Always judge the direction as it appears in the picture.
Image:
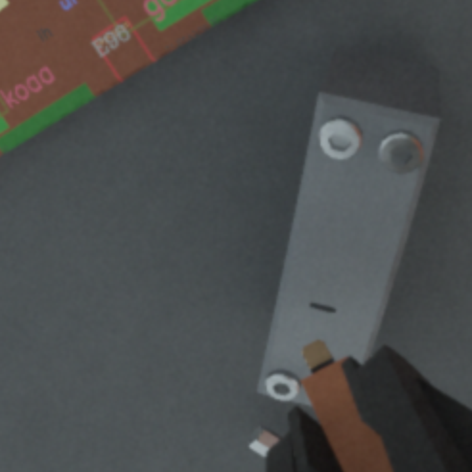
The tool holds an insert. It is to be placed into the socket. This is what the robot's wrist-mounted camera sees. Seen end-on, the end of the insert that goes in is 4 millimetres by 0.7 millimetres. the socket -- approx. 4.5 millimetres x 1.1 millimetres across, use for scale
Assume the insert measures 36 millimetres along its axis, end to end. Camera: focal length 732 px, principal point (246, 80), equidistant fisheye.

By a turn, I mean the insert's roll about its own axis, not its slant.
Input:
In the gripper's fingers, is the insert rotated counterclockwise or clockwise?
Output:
Clockwise
